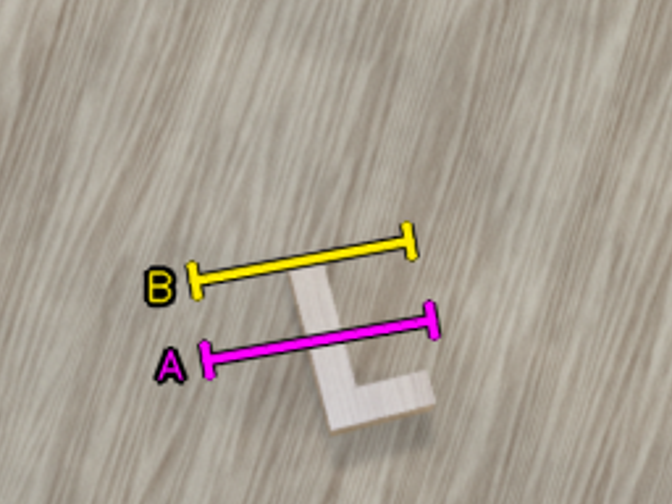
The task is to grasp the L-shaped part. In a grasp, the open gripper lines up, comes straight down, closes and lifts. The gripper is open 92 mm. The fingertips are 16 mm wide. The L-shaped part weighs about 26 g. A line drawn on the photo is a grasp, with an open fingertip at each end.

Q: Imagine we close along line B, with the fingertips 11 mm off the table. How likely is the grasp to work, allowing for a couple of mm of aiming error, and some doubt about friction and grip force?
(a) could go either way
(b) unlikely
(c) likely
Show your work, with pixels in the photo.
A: Open fingertips: (194, 280) and (409, 241)
Way in: clear.
The fingers overlap it by 19 mm from their tips.
Width at the pads: 14 mm
Once gripped, the pads press on it head-on.
Weight: about 26 g
Center of mass: (344, 360), 43 mm horizontally from the middle of where it's gripped
The pads can hold that.
Answer: c
